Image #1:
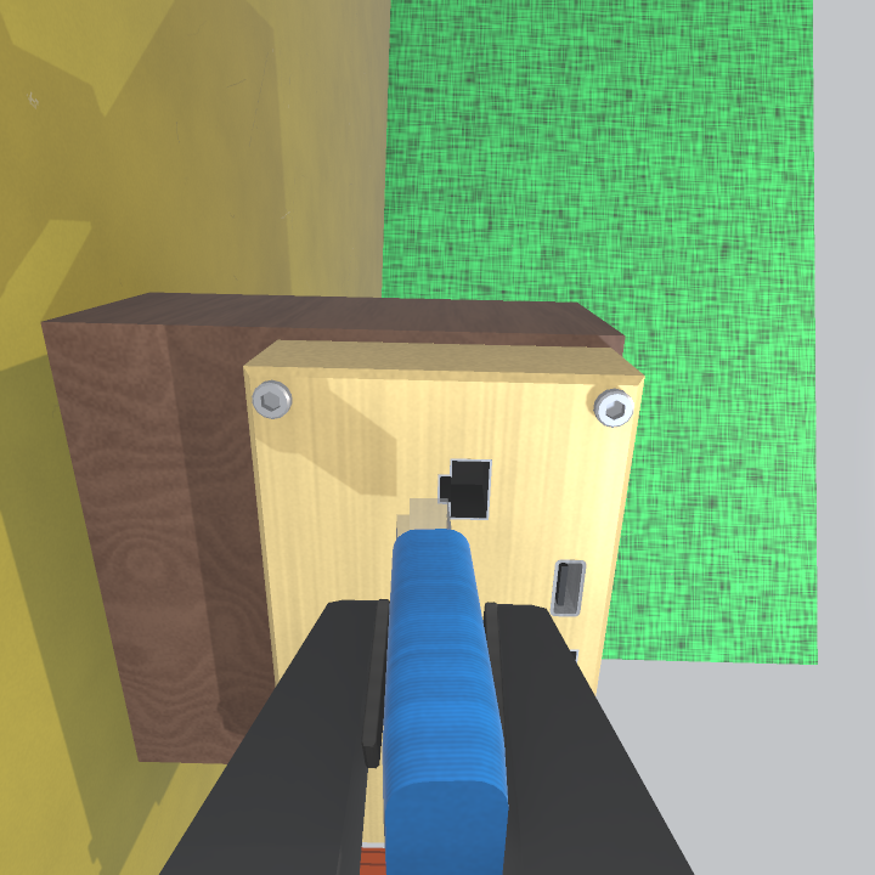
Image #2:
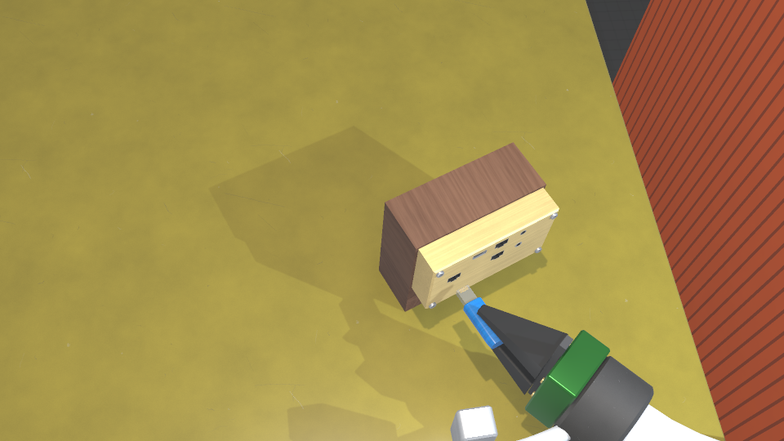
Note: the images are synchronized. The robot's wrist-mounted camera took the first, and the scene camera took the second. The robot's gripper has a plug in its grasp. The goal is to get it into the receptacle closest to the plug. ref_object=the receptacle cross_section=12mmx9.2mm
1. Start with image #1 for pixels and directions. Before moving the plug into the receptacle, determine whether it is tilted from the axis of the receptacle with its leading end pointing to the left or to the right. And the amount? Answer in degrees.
left, 3 degrees
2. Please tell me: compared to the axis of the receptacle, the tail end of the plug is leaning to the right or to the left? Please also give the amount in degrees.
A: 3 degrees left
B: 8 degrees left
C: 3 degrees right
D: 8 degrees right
C
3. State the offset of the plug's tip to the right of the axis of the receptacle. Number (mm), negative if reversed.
-8
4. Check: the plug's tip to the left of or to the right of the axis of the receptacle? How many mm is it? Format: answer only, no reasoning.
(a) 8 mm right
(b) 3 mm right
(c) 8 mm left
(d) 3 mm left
c
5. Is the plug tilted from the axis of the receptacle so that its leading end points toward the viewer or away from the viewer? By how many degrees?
0 degrees
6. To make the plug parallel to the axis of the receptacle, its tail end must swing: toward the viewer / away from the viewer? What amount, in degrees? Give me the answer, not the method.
0 degrees
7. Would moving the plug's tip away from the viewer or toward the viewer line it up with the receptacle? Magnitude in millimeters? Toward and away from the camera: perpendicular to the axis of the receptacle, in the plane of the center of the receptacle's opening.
toward, 2 mm
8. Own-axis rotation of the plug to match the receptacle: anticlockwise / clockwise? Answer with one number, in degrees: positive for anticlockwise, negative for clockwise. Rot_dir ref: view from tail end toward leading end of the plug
0
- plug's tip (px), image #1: [428, 526]
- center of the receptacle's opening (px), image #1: [469, 489]
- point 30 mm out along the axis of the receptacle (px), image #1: [477, 582]
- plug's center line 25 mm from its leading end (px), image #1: [433, 617]
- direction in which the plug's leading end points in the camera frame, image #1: [-0.04, -0.36, 0.93]
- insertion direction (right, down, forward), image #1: [0.02, -0.36, 0.93]
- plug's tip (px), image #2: [461, 289]
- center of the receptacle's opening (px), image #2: [454, 277]
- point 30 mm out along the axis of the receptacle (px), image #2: [473, 306]
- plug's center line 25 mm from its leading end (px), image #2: [478, 312]
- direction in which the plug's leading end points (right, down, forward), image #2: [-0.50, -0.73, 0.46]
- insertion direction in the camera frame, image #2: [-0.50, -0.76, 0.41]
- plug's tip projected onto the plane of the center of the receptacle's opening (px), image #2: [455, 280]
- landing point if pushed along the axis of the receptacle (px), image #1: [429, 501]
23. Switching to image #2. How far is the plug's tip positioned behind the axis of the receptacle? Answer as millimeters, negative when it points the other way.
8
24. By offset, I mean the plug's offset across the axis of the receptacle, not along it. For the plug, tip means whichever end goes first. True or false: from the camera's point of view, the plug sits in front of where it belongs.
False
